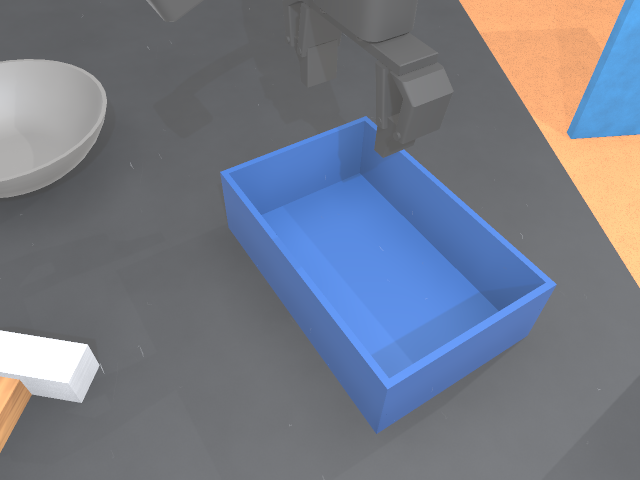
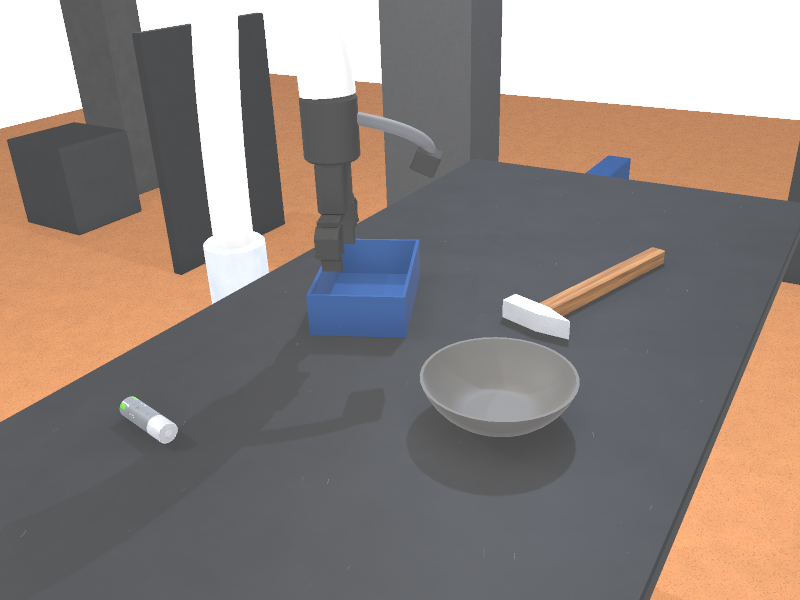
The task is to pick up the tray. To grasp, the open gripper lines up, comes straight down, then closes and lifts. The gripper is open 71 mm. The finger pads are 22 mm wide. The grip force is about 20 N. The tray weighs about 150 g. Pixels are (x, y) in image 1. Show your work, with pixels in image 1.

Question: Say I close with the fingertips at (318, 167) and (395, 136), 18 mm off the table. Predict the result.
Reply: Way in: a finger hits the tray at (322, 133).
Answer: A finger hits the tray on the way in.
